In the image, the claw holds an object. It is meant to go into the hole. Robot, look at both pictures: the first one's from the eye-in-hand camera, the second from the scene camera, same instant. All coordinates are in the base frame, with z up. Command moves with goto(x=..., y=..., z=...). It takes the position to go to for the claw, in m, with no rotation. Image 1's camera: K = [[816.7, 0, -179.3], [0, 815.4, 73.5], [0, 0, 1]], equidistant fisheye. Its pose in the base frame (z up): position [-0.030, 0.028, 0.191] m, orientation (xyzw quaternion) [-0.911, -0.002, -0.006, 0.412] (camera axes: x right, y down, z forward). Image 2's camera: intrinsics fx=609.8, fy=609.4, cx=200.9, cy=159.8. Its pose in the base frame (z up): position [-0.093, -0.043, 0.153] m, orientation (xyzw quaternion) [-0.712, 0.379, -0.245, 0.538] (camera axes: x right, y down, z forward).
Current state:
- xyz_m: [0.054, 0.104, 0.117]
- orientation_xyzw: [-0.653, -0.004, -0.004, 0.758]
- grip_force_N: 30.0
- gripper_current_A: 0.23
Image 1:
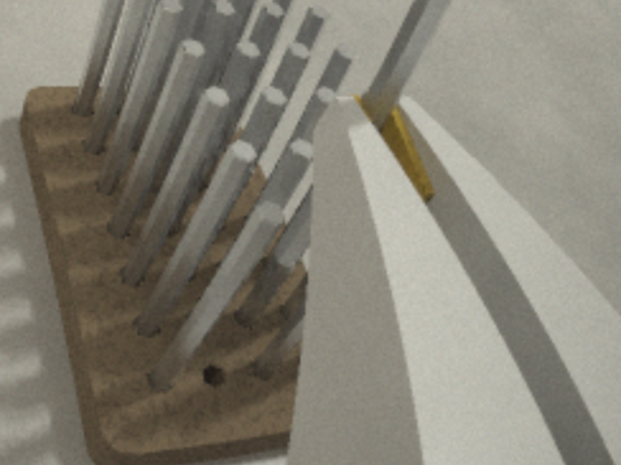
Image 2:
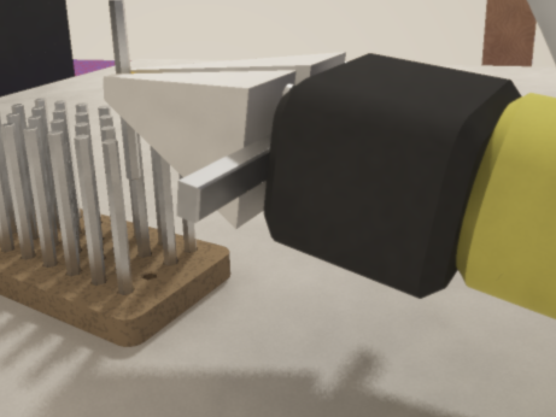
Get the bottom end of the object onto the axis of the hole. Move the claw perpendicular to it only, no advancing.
goto(x=0.054, y=0.101, z=0.117)
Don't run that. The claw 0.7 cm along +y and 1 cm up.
goto(x=0.054, y=0.111, z=0.127)
